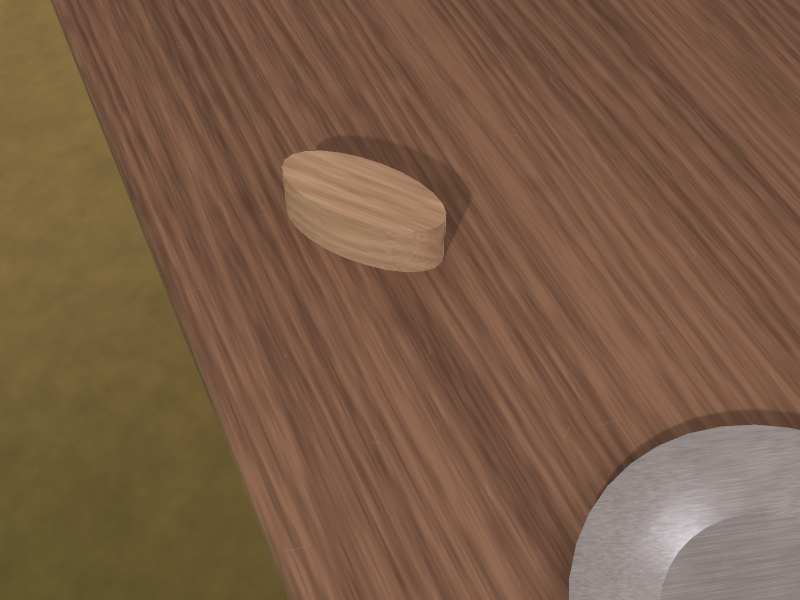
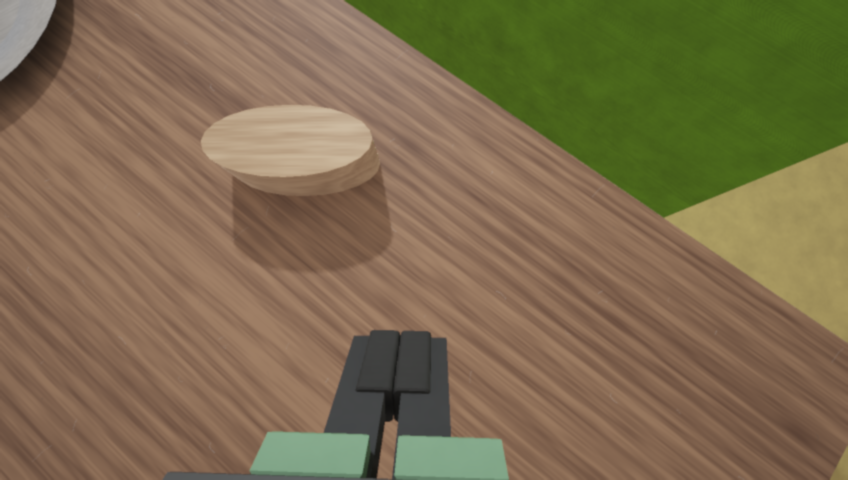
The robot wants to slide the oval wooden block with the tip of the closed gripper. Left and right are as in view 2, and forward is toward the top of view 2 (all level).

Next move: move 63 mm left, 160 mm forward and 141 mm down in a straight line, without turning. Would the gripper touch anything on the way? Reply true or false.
true
